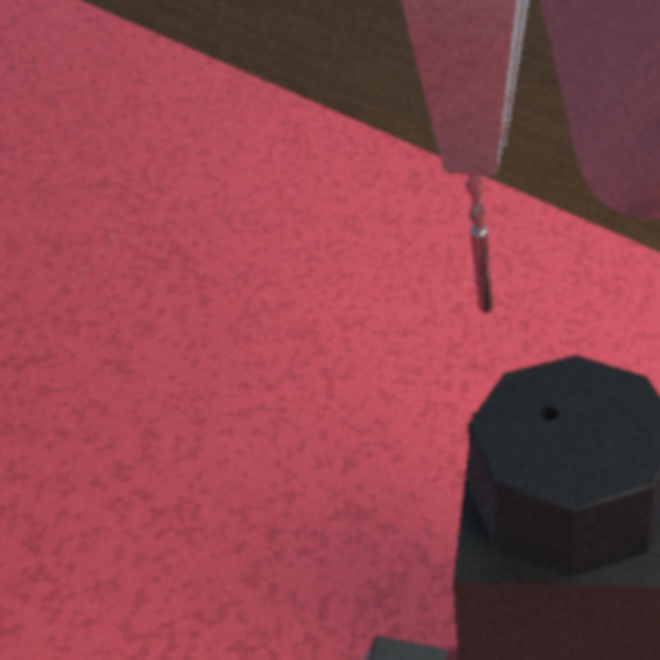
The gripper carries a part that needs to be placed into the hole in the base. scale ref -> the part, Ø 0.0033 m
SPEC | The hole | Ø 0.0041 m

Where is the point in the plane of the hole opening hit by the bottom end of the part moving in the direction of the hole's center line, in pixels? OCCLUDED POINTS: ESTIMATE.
(488, 373)
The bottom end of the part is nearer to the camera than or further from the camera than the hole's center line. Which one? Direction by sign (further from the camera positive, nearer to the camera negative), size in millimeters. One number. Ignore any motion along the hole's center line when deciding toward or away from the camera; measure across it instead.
12
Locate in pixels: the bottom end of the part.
(486, 307)
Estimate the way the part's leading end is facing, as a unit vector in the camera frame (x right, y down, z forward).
[-0.01, 0.63, 0.78]
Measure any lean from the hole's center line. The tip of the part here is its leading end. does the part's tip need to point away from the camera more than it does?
no
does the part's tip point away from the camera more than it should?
yes
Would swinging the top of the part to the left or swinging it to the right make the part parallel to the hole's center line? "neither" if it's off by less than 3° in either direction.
neither
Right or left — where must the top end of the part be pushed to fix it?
It must be pushed to the right.
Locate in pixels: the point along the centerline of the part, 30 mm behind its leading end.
(476, 211)
